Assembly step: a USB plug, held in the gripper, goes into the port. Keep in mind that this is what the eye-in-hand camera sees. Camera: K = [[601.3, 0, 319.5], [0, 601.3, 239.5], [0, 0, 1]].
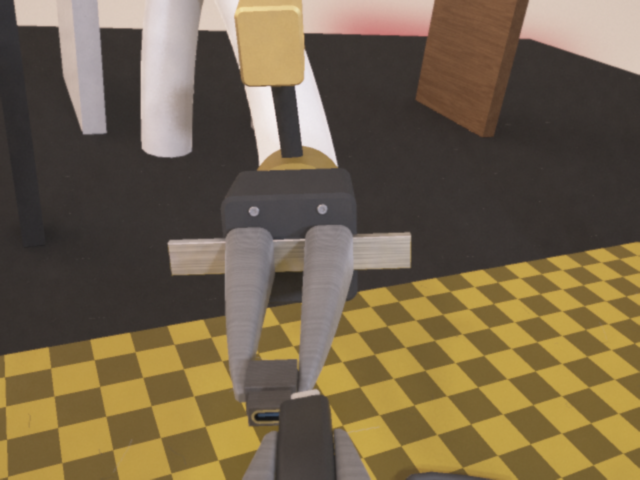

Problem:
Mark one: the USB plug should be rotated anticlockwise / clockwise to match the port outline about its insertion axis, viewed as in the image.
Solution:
clockwise

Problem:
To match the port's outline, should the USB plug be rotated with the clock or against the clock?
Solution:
with

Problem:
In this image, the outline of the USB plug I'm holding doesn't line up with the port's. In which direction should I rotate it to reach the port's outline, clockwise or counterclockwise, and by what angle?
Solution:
Clockwise, 9°.

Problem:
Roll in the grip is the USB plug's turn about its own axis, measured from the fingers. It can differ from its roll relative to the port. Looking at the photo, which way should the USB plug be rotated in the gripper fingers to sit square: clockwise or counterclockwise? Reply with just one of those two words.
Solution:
clockwise

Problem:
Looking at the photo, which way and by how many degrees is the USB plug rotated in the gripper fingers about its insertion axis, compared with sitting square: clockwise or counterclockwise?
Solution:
counterclockwise, 9°

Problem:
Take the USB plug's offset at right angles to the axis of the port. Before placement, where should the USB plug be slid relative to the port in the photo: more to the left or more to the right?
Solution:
It should be slid more to the left.

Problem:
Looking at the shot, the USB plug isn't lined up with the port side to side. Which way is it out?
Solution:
Right

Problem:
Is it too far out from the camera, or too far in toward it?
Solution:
Too far in toward the camera, 8 mm.

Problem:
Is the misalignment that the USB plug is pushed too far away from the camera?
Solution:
No

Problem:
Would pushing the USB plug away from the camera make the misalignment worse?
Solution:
No
